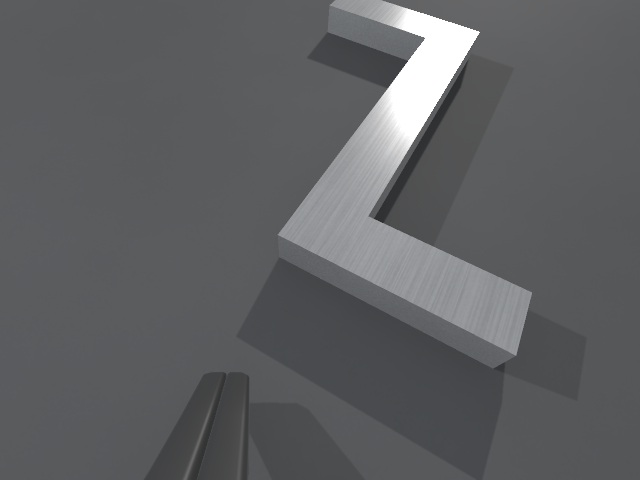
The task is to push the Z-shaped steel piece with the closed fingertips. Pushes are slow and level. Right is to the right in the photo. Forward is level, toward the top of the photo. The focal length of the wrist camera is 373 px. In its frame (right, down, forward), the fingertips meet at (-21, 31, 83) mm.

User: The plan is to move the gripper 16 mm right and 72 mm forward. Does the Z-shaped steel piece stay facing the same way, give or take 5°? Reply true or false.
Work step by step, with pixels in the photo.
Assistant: The push goes from (227, 380) to (305, 152).
In the photo, it goes mostly up.
The center of mass is at (398, 122).
The push's line passes left of the center of mass.
Pushing up, left of the center of mass, turns it clockwise.
Answer: false

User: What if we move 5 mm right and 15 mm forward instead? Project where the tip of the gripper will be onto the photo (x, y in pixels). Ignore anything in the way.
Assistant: (257, 315)
